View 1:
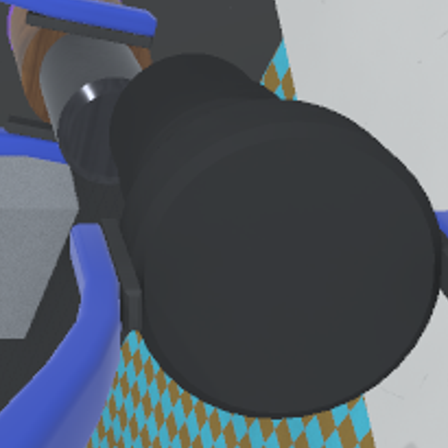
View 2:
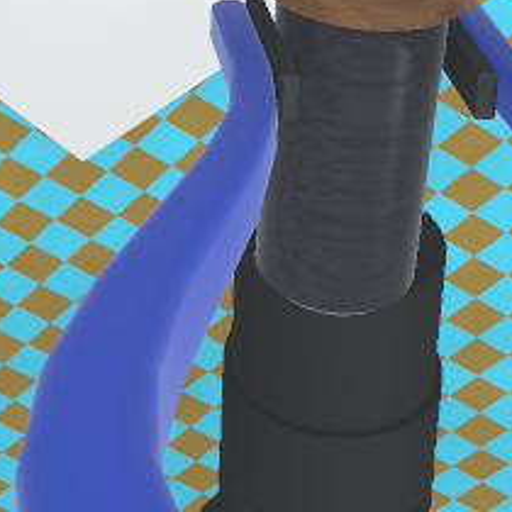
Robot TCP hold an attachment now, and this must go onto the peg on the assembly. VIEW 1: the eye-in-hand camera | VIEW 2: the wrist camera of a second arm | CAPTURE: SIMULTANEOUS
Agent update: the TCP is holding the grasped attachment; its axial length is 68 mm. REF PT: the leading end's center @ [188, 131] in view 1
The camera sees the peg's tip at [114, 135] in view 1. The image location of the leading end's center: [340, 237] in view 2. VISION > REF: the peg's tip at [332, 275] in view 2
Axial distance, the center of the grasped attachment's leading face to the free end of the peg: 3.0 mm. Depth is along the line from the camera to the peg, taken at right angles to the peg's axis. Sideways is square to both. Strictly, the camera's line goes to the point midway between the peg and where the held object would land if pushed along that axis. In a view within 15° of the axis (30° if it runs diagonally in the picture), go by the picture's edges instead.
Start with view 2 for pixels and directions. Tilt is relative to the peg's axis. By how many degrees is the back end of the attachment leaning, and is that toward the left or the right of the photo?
2°, toward the right.
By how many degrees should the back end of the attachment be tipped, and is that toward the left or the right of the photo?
2°, toward the left.
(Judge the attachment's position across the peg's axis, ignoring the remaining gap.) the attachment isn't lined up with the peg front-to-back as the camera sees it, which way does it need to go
forward, toward the camera
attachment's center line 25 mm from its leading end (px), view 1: [218, 175]
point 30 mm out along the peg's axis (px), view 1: [140, 195]
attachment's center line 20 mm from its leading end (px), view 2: [331, 364]
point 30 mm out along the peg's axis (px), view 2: [311, 469]
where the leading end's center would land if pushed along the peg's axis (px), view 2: [342, 217]
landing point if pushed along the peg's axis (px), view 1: [185, 126]
